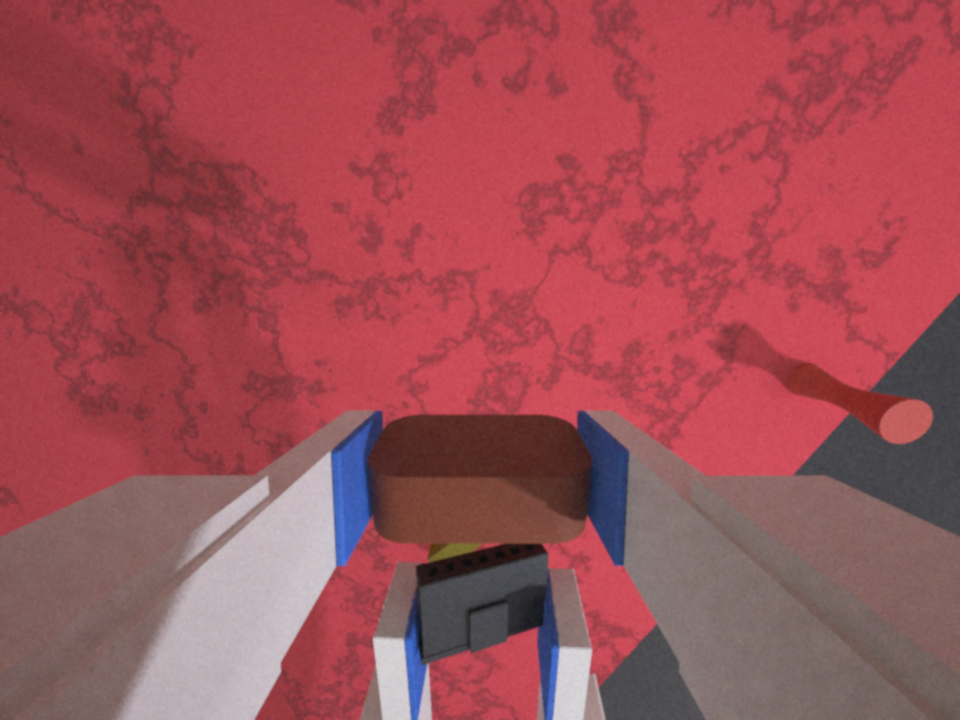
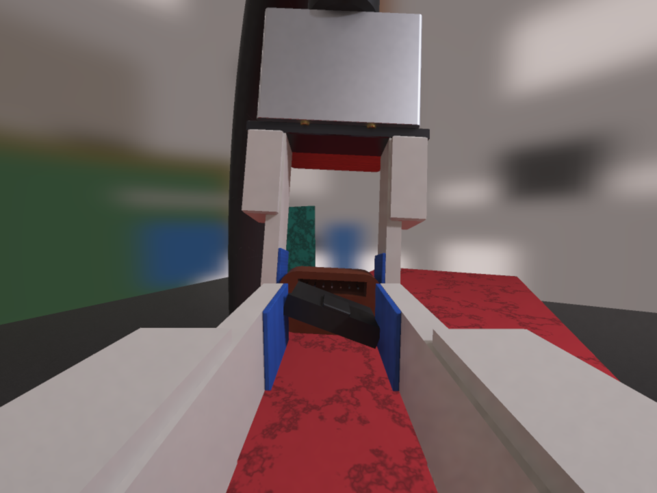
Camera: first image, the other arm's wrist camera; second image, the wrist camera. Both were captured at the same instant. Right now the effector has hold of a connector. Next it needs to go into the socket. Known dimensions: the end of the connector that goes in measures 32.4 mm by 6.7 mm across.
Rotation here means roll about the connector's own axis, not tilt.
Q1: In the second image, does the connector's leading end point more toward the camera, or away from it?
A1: away

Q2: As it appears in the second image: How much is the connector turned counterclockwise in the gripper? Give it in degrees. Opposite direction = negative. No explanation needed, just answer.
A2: -21

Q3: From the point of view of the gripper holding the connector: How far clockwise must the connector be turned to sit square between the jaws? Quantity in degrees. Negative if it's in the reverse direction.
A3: -21

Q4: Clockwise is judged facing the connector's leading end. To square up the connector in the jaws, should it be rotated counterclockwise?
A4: no

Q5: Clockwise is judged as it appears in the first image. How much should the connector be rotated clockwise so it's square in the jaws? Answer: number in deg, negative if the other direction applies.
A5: 21
